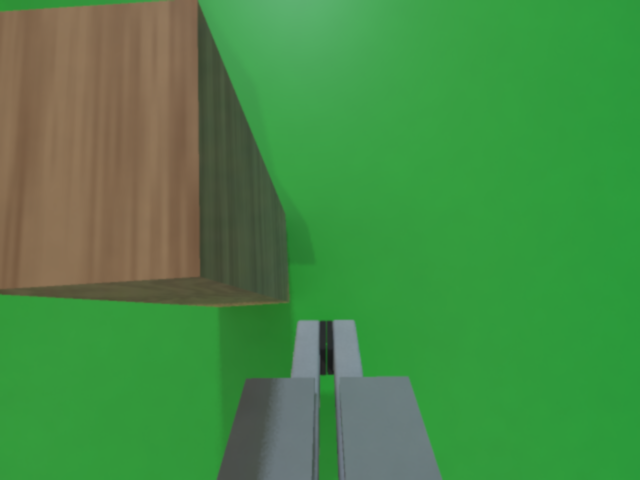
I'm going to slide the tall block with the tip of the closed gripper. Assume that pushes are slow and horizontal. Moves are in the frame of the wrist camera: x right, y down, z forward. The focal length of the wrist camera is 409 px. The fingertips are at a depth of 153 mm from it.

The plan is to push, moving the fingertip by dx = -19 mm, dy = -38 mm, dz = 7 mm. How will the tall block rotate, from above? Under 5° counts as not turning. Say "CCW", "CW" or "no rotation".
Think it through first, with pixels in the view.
The push goes from (326, 332) to (278, 231).
In the view, it goes mostly up.
The center of mass is at (213, 230). Projected to the push's height, it's at (243, 252).
The push's line passes right of the center of mass.
Pushing up, right of the center of mass, turns it counterclockwise.
Answer: CCW
